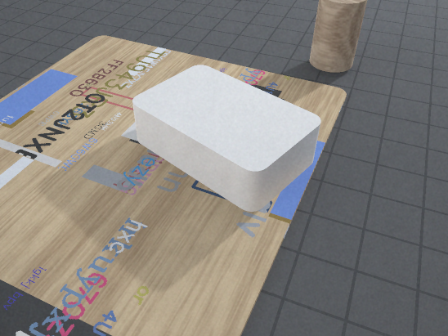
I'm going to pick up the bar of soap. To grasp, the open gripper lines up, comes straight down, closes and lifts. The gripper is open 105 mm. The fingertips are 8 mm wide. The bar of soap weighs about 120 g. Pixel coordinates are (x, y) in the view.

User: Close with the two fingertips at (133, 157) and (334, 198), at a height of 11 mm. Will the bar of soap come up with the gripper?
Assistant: No
